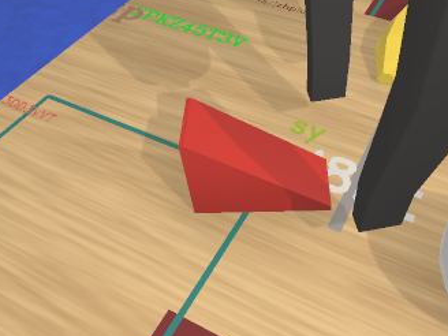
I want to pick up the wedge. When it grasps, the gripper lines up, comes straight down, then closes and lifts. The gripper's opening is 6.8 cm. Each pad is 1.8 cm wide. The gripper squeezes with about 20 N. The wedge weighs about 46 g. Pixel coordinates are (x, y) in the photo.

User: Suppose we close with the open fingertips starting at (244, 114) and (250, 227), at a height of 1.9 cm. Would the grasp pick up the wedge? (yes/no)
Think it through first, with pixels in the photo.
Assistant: Way in: clear.
The fingers overlap it by 1.9 cm from their tips.
Width at the pads: 3.0 cm
Once gripped, the pads press on it head-on.
Weight: about 46 g
Center of mass: (241, 166), 0.2 cm horizontally from the middle of where it's gripped
The pads can hold that.
Answer: yes
